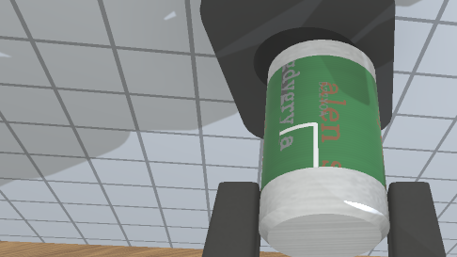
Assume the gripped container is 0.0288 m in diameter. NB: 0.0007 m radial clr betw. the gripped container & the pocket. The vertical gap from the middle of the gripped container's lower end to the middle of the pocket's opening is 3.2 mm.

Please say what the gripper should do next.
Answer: Swing the gripped container's tail end 2° away from the camera, pivoting on its leading end. Shift the gripped container 3.7 mm left and 1.0 mm away from the camera. Then push it straight in.
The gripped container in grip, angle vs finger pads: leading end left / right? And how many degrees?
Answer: Left, 1°
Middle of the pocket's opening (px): (308, 66)
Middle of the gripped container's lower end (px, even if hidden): (321, 72)
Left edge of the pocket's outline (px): (253, 66)
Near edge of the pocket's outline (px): (307, 27)
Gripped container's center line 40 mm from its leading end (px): (323, 205)
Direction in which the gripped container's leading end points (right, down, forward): [-0.02, -0.82, 0.57]
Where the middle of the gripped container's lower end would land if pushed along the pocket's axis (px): (321, 63)
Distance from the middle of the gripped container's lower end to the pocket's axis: 3.8 mm
